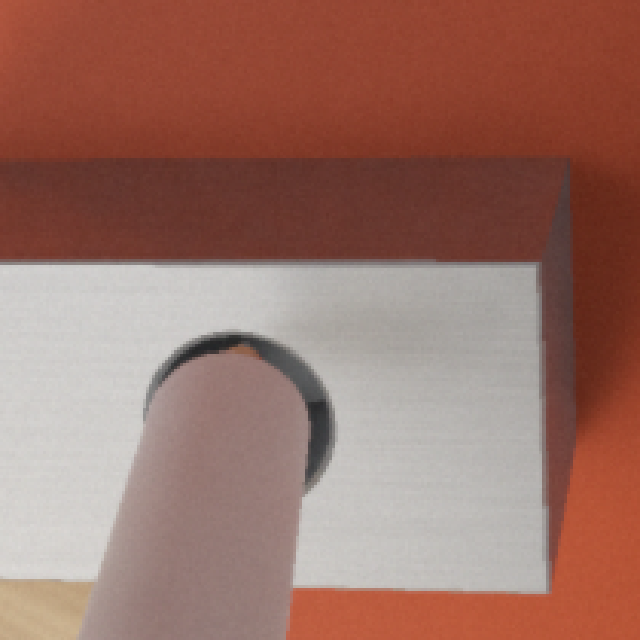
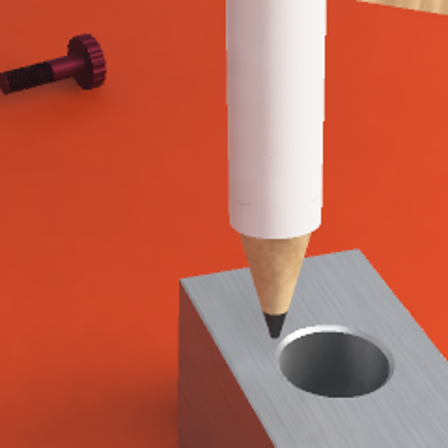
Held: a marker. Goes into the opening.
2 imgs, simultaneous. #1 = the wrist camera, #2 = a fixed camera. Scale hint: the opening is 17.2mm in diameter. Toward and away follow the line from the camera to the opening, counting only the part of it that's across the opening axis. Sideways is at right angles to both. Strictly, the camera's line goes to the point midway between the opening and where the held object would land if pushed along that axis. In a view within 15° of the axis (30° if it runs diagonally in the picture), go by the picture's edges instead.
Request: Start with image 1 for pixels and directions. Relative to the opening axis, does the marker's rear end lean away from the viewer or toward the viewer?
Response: Toward
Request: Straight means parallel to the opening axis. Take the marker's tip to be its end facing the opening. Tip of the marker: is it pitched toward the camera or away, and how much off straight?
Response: Away, 5°
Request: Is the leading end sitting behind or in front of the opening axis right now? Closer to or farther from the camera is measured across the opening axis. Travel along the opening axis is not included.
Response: In front
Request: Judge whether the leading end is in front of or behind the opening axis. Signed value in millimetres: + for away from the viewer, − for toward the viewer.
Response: -9.1
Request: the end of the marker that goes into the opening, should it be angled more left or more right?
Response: right
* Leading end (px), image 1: (245, 349)
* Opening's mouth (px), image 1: (239, 423)
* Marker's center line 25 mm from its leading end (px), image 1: (222, 456)
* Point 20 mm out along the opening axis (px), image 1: (188, 513)
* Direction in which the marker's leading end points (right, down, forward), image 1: [0.00, -0.26, 0.97]
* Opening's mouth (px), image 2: (334, 360)
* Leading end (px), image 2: (274, 336)
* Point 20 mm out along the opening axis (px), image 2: (346, 251)
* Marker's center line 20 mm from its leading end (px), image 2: (275, 214)
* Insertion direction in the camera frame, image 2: [-0.01, 0.78, 0.63]
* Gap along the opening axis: 5.0 mm
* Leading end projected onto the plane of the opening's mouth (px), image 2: (273, 362)
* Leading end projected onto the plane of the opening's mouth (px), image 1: (256, 330)
